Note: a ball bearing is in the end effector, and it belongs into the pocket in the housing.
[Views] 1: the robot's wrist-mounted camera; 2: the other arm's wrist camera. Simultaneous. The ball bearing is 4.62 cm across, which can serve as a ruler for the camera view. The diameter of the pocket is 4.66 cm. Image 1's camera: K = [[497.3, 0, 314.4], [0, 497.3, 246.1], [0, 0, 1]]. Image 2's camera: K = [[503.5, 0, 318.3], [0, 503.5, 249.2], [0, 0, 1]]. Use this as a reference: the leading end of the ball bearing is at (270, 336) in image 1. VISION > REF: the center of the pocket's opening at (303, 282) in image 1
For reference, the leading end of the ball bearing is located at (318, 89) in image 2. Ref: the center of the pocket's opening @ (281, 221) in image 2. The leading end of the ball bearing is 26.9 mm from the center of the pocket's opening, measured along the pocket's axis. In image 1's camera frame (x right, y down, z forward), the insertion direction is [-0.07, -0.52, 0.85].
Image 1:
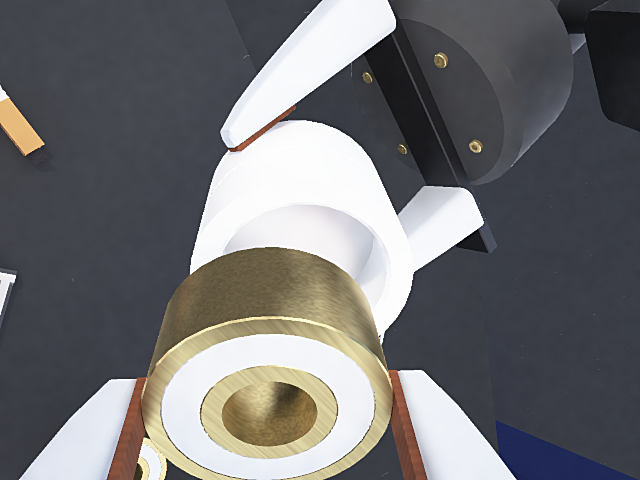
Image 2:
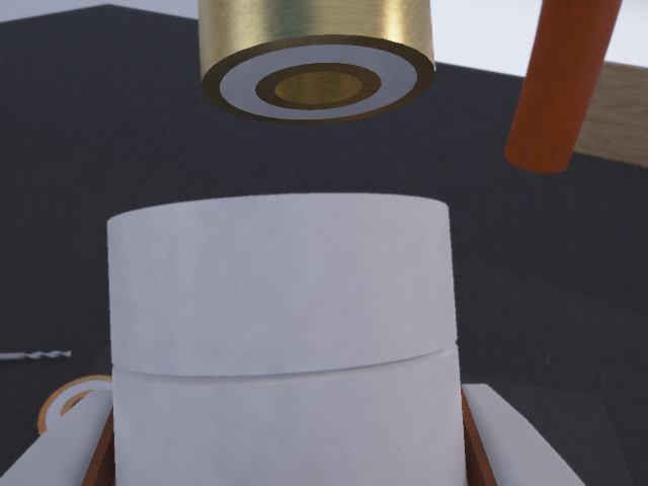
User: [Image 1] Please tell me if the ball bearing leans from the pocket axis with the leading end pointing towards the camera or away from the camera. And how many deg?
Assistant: 0°
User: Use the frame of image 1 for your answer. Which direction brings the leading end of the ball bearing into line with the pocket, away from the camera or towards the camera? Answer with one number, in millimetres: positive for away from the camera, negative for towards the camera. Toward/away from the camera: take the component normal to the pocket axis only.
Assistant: 5.1
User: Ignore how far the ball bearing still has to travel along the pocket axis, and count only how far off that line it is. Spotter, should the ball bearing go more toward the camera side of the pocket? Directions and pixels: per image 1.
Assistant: No
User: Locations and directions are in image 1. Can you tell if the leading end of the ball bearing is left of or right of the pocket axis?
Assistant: left
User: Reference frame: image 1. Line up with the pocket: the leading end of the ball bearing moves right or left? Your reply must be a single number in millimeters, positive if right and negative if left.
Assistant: 8.5
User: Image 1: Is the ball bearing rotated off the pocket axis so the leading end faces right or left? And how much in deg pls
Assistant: 0°
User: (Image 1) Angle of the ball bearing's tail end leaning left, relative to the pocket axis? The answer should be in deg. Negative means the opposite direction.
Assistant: 0
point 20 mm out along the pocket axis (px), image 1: (307, 331)
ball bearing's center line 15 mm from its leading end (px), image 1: (270, 387)
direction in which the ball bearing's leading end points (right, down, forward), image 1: [-0.07, -0.52, 0.85]
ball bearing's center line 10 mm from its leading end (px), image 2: (315, 40)
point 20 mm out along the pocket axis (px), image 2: (276, 116)
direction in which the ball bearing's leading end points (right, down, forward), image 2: [0.06, 1.00, -0.05]
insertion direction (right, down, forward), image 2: [0.05, 1.00, -0.05]
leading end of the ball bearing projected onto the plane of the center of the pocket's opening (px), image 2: (325, 221)
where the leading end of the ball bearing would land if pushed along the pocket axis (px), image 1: (270, 268)
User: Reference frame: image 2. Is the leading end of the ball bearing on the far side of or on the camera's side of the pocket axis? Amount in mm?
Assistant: 5.2 mm to the far side
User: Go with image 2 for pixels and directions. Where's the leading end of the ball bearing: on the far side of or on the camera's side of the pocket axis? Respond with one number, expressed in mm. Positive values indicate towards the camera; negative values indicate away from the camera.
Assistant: -5.2
